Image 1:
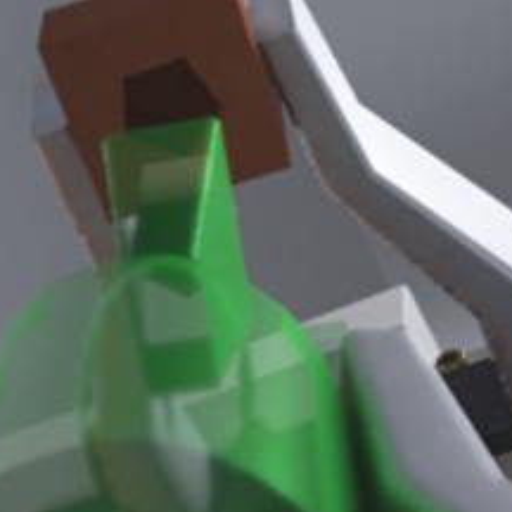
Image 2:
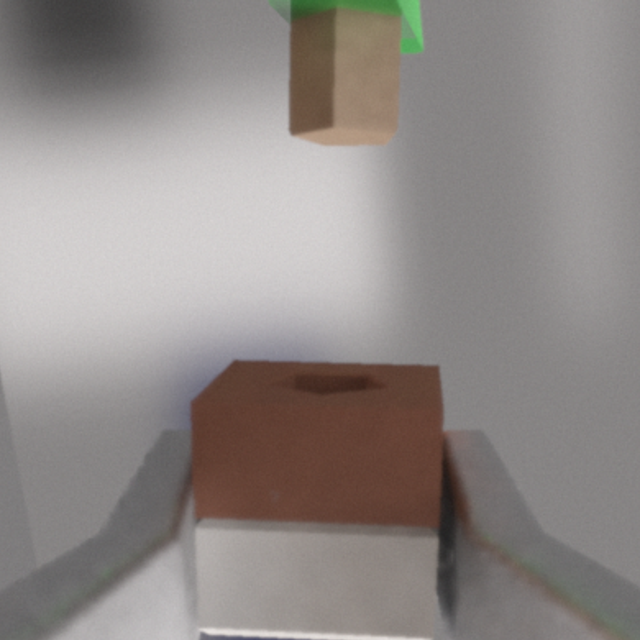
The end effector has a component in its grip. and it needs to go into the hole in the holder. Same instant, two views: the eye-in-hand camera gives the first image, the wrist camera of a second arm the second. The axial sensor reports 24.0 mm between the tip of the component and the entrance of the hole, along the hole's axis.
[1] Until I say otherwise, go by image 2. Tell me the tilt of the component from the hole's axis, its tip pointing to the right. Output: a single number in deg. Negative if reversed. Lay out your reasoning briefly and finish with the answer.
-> Tip at (346, 138)
10 mm back along its center line: (348, 29)
If it were straight, that would be at (348, 26)
The difference has a component of 0.9 px to the right
At about 10.54 px/mm, that's 0.9 / 10.54 = 0.1 mm
Its tail end leans asin(0.1 / 10) = 1° that way, so its tip points to the left
Answer: -1
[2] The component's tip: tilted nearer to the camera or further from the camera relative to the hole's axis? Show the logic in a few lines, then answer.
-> If it were straight, the component would be seen about 92° from end-on
It's seen about 100° from end-on
Its tail end leans 100 - 92 = 8° further from the camera, so its tip points nearer to the camera
Answer: Nearer
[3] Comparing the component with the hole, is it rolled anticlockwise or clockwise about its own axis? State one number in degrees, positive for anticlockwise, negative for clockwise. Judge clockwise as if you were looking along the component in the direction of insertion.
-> -8
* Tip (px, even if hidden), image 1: (183, 199)
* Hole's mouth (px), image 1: (167, 109)
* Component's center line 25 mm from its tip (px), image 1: (174, 292)
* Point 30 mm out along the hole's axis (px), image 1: (168, 228)
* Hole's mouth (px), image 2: (326, 381)
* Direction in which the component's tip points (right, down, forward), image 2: [-0.02, 0.99, 0.15]
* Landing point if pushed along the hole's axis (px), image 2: (341, 382)
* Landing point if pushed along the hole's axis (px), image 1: (180, 106)
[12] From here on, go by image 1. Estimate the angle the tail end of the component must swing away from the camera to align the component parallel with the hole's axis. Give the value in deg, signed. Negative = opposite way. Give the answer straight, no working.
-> 7
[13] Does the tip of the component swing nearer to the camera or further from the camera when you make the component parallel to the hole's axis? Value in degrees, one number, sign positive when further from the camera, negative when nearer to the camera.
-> -7
